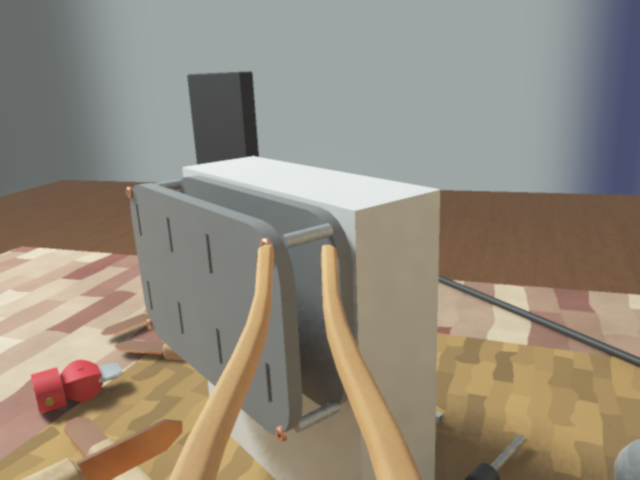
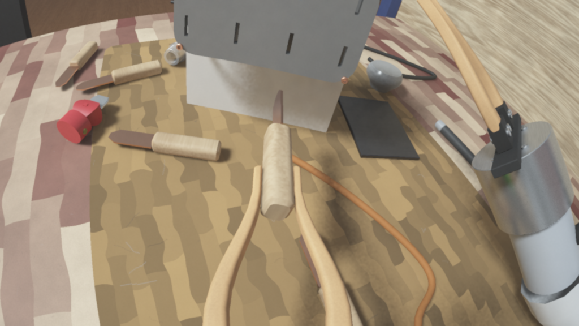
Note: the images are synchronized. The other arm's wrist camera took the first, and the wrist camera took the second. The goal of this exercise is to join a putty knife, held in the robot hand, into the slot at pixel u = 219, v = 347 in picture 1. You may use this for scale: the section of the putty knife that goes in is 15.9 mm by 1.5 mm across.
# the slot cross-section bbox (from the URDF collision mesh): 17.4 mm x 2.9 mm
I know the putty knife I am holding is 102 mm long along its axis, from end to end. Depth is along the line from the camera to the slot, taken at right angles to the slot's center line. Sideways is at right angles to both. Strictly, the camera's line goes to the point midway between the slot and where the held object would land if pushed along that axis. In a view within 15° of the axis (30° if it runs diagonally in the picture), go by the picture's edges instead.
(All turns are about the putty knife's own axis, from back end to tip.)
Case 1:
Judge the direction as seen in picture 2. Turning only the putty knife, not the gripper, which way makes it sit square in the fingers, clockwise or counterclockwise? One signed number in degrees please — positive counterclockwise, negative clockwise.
19
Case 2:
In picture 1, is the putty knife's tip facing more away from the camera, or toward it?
away
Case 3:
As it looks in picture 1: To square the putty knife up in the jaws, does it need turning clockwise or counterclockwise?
counterclockwise
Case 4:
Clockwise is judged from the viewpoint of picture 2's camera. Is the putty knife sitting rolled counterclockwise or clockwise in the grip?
clockwise
